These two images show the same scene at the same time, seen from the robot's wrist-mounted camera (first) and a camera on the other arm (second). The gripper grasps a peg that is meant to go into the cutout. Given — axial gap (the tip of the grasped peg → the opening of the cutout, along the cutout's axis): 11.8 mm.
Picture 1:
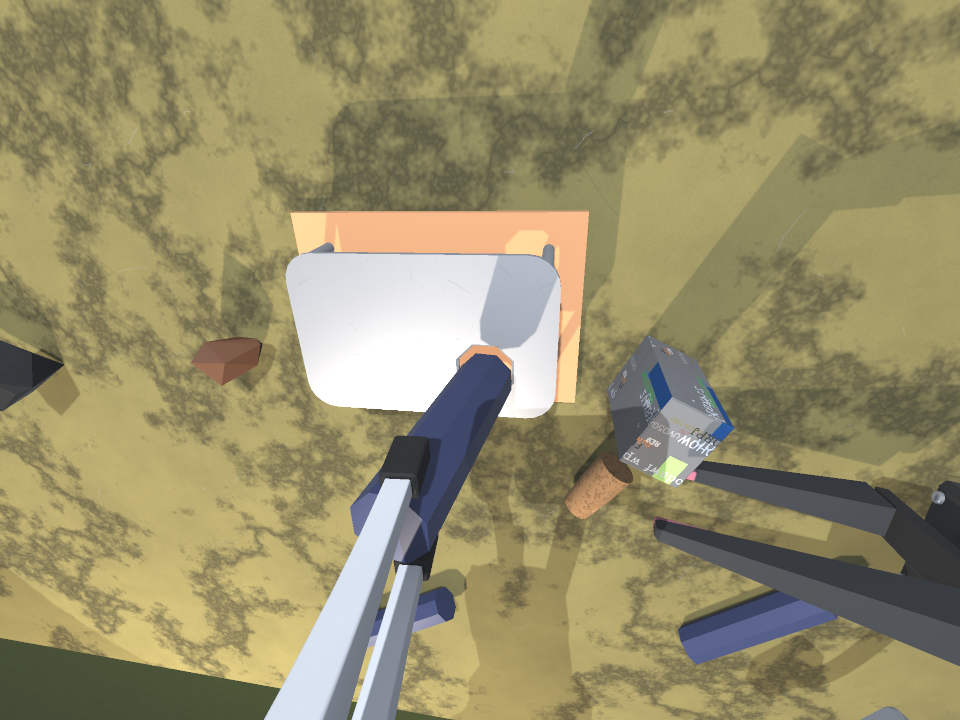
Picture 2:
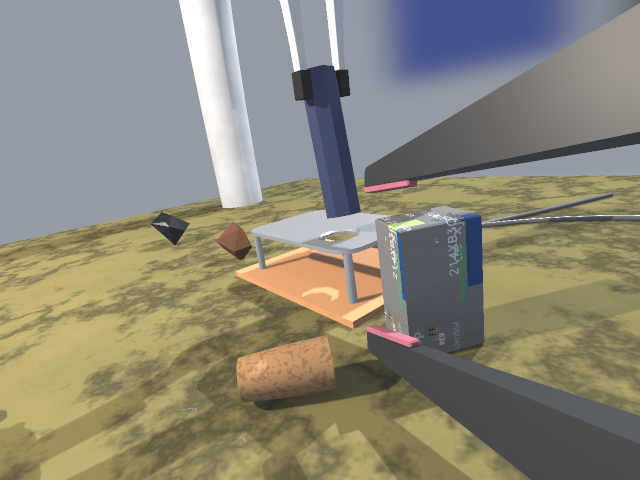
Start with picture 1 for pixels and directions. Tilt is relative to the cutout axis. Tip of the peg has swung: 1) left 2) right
2
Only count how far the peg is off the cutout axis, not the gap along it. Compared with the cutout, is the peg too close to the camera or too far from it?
Too close
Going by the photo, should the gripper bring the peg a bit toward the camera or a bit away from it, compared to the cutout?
A bit away from the camera, 4.2 mm.
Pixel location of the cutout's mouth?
[485, 371]
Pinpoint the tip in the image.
[486, 377]
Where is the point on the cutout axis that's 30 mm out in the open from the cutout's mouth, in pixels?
[473, 410]
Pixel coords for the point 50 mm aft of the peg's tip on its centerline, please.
[439, 450]
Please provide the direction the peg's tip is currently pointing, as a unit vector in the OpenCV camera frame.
[0.29, -0.40, 0.87]
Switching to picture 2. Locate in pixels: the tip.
[344, 214]
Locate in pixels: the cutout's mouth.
[339, 234]
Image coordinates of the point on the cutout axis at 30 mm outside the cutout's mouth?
[333, 185]
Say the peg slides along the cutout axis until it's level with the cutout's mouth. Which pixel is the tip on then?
[346, 233]
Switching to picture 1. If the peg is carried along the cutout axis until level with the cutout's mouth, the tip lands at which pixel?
[490, 363]
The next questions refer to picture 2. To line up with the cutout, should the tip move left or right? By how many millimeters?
Left, 4.4 mm
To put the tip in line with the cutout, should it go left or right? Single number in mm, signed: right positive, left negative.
-4.4
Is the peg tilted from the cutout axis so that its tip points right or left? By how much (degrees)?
Right, 3 deg
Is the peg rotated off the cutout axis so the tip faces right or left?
Right
